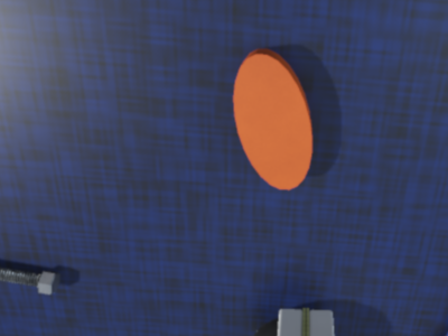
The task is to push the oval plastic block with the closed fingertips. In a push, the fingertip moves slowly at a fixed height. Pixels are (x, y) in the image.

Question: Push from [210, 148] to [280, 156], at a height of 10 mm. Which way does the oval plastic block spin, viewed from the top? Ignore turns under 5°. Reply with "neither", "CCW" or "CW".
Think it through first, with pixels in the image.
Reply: In the image, it goes mostly right.
The center of mass is at [274, 121].
The push's line passes below the center of mass.
Pushing right, below the center of mass, turns it counterclockwise.
Answer: CCW
